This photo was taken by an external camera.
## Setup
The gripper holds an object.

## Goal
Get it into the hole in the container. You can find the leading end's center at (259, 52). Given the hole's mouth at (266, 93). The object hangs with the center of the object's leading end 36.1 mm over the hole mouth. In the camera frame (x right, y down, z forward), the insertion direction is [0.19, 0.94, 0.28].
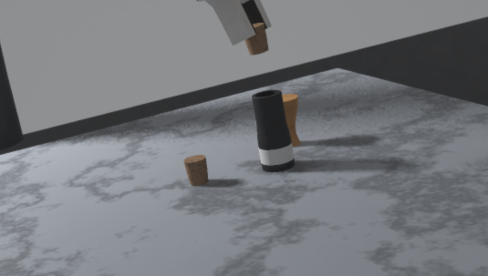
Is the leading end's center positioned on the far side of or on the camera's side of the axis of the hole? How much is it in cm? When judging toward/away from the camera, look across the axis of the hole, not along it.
Hard to tell from this view: probably between 1.10 cm to the camera's side and 0.50 cm to the far side. A closer look or another angle would help.
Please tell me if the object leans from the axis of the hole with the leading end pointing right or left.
right
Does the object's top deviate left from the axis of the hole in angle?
yes
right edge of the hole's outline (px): (277, 91)
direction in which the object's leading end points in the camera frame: [0.29, 0.91, 0.28]
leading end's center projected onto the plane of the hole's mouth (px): (266, 93)
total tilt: 6°
